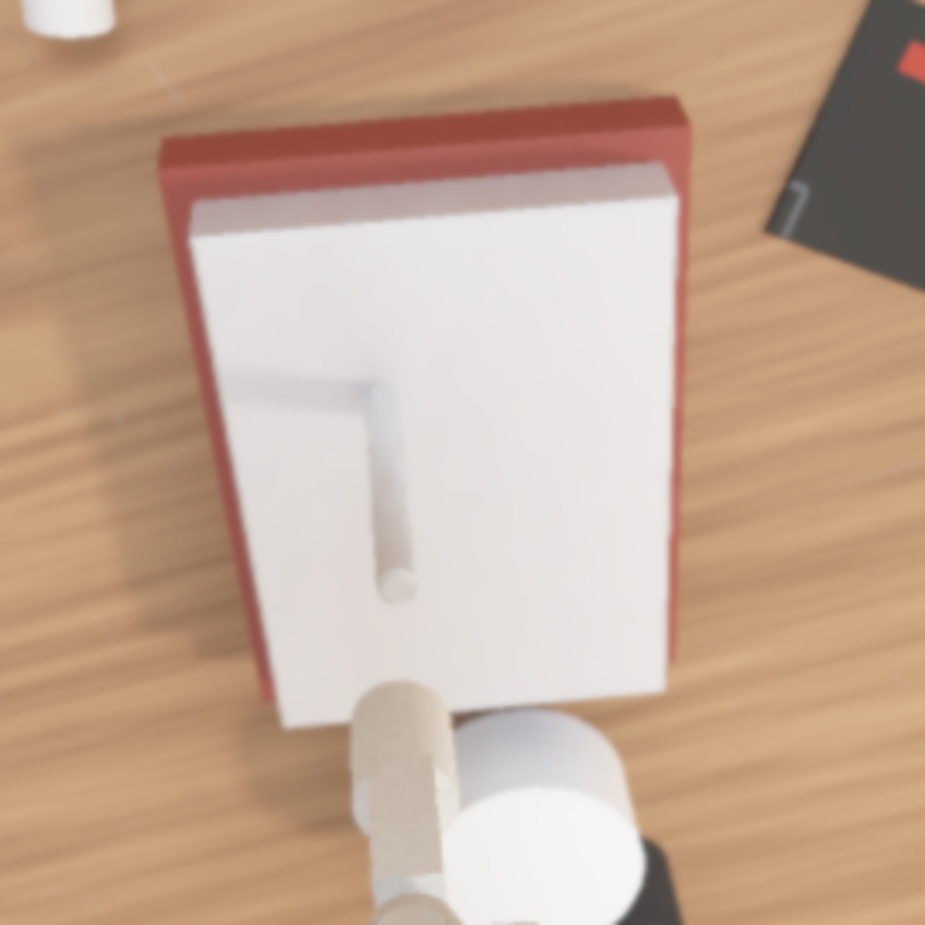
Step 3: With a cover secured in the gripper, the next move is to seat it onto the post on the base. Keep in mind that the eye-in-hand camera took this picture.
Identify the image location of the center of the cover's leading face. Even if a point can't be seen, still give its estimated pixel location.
(400, 721)

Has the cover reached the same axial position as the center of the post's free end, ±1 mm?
No

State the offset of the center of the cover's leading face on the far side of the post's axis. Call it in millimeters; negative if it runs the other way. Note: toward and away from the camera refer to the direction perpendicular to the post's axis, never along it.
+5

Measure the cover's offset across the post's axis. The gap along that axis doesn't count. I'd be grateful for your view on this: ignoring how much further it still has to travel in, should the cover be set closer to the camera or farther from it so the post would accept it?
closer

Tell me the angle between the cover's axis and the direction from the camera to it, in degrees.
33

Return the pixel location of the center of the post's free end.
(397, 589)

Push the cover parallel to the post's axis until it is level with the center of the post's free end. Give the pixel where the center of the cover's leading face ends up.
(392, 622)

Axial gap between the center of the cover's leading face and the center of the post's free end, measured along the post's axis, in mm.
21 mm

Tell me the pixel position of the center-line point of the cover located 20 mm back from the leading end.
(407, 820)

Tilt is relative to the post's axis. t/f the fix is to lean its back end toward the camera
false

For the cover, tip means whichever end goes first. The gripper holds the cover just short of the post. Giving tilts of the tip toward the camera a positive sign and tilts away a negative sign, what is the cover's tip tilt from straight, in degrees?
-4°
